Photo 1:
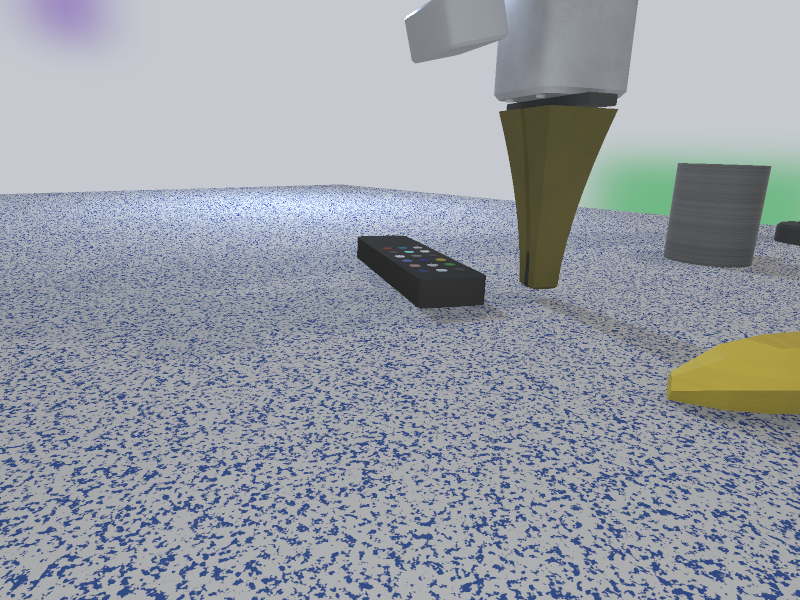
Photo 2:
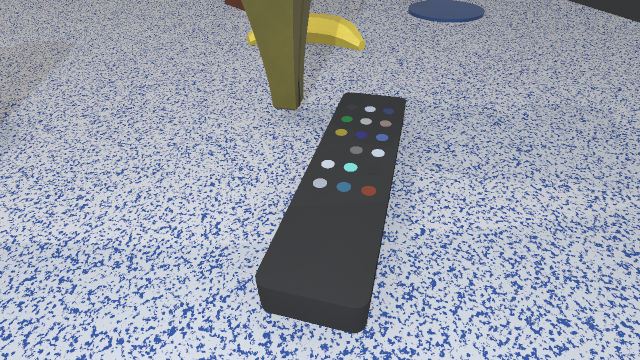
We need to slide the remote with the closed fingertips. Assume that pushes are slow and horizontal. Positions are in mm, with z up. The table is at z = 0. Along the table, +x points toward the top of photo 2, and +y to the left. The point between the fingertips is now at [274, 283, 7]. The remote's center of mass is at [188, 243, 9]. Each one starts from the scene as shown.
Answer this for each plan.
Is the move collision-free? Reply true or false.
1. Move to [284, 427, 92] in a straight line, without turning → true
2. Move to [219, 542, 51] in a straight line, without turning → false
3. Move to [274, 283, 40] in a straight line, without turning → true
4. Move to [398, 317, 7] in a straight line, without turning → true
